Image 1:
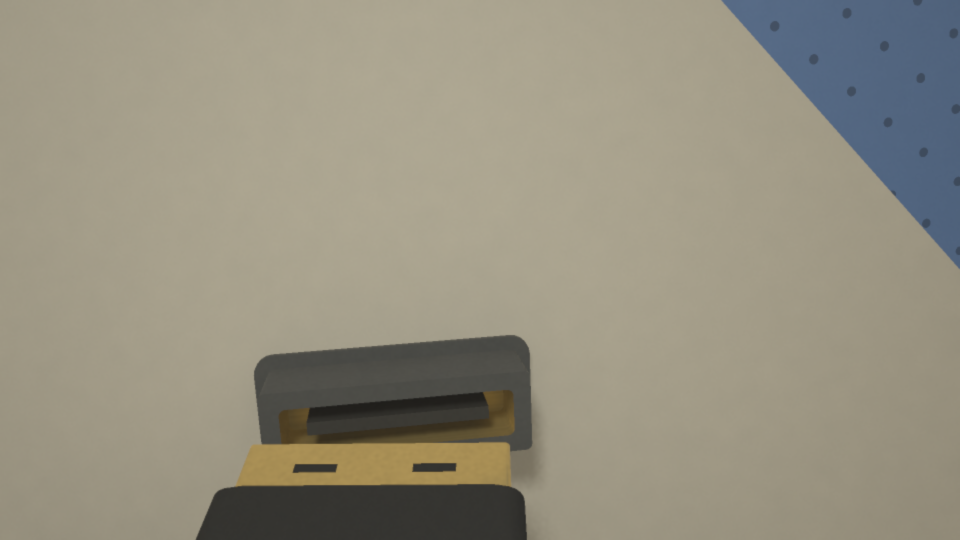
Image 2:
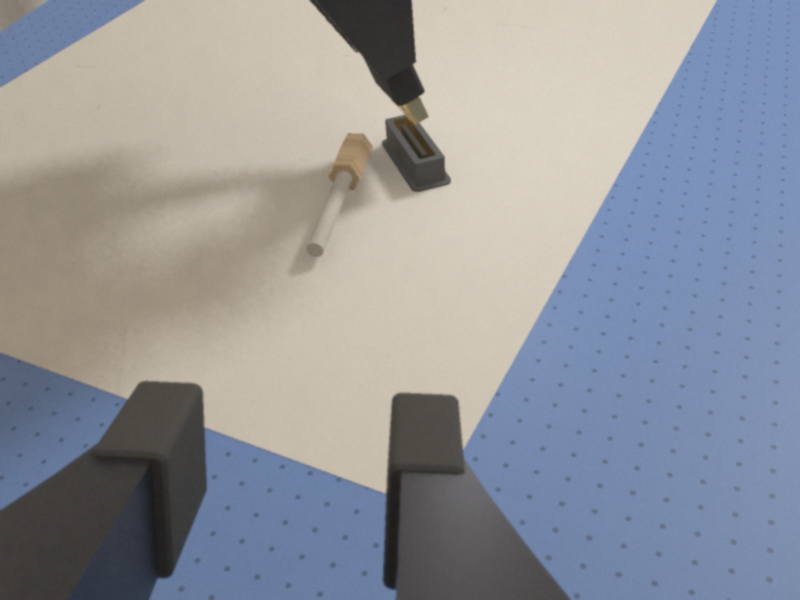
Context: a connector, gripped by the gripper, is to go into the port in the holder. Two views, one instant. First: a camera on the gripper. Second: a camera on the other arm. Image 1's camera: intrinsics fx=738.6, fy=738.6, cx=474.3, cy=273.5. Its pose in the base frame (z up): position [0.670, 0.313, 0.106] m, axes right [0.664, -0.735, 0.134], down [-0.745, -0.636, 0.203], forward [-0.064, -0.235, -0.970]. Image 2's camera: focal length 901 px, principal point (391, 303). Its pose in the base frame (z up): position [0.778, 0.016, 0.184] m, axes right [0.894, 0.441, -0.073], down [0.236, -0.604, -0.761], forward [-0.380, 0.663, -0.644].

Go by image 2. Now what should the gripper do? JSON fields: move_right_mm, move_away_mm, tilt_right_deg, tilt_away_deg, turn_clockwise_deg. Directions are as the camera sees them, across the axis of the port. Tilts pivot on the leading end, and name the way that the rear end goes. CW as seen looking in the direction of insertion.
{"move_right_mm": 0.8, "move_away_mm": -2.4, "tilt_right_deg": 20, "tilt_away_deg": -3, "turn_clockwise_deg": 0}
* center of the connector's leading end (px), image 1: (381, 460)
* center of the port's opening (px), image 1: (399, 422)
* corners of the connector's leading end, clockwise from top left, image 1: (250, 443), (509, 441), (509, 478), (258, 480)
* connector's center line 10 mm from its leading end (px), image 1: (370, 526)
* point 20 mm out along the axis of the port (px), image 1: (405, 495)
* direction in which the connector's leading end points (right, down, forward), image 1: [0.02, -0.50, 0.86]
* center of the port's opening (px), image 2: (413, 137)
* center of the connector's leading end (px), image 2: (409, 108)
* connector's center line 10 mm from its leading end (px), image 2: (398, 85)
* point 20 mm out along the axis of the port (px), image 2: (410, 89)
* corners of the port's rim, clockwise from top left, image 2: (392, 120), (408, 116), (436, 155), (419, 159)
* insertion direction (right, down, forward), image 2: [0.07, 0.76, 0.64]
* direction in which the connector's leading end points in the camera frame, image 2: [0.41, 0.73, 0.55]
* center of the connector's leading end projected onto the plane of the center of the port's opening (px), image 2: (411, 134)
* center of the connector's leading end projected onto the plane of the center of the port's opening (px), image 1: (380, 424)
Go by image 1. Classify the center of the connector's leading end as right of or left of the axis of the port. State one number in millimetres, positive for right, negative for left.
-2.5
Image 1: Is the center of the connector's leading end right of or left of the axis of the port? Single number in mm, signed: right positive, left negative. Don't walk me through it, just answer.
-2.5
